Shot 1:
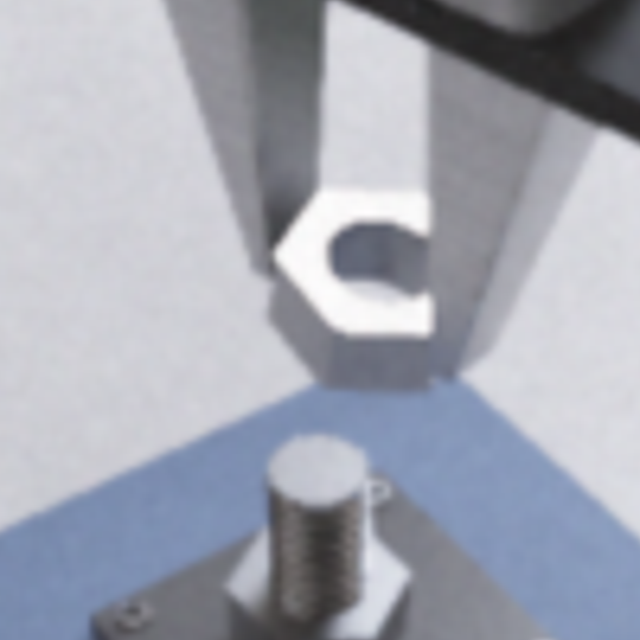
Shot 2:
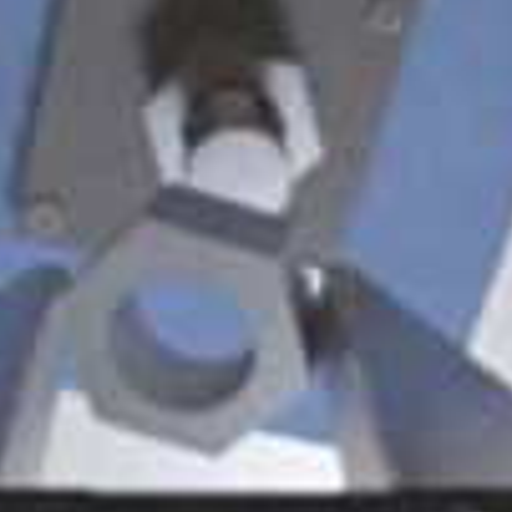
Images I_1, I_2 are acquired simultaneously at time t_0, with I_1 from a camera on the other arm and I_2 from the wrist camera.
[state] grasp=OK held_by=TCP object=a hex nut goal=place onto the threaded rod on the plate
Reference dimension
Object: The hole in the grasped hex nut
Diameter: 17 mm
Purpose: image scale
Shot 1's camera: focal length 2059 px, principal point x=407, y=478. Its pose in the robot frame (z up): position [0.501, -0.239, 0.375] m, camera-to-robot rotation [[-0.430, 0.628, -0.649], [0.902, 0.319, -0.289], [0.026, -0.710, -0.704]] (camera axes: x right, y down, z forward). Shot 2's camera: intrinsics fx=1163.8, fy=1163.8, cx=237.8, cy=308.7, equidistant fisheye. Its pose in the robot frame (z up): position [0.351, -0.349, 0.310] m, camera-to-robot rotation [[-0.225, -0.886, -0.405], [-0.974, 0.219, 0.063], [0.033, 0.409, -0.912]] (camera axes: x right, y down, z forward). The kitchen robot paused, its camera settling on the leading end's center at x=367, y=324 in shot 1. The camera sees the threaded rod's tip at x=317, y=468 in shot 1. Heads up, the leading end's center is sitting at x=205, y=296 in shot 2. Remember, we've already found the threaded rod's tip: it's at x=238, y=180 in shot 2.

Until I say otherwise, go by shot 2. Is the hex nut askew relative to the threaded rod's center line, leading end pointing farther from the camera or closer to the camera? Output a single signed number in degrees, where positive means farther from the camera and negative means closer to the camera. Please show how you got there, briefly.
Leading end at x=205, y=296
10 mm back along its center line: x=187, y=330
If it were straight, that would be at x=205, y=332
The difference has a component of 1.5 px closer to the camera
At about 8.13 px/mm, that's 1.5 / 8.13 = 0.2 mm
Its tail end leans asin(0.2 / 10) = 1° that way, so its leading end points farther from the camera
Answer: 1
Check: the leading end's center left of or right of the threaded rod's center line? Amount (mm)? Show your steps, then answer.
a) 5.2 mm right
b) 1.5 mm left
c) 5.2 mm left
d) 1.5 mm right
Leading end at x=205, y=296, threaded rod at x=238, y=180
Gap along the axis ≈ 28.1 mm
Pushed straight on, it lands at x=203, y=217
Its miss has a component of 36.9 px left
Scale that way ≈ 7.11 px/mm
Offset = 36.9 / 7.11 = 5.2 mm
Answer: c
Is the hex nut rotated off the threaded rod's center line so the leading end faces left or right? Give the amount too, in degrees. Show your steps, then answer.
Leading end at x=205, y=296
10 mm back along its center line: x=187, y=330
If it were straight, that would be at x=205, y=332
The difference has a component of 17.7 px left
At about 8.97 px/mm, that's 17.7 / 8.97 = 2.0 mm
Its tail end leans asin(2.0 / 10) = 12° that way, so its leading end points right
Answer: 12 degrees right
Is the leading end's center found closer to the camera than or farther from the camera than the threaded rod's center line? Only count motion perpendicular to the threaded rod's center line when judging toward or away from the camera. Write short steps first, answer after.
Shot 2: leading end at x=205, y=296, threaded rod at x=238, y=180
Shot 1: leading end at x=367, y=324, threaded rod at x=317, y=468
Let g be the gap along the axis, d the offset away from shot 2's camera, and s the offset to the right in shot 2
s ≈ -5.2 mm
In shot 2 it looks 13.3 mm out along the axis: 0.31 g + 0.95 d + 0.05 s = 13.3
In shot 1 it looks 20.6 mm out along the axis: 0.71 g + 0.55 d + 0.43 s = 20.6
Solving: g = 28.2 mm, d = 5.1 mm
Answer: farther
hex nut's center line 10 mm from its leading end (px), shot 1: x=378, y=277
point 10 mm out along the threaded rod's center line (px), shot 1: x=317, y=421
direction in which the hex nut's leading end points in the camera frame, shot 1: [-0.18, 0.60, 0.78]
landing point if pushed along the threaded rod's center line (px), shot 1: x=364, y=464
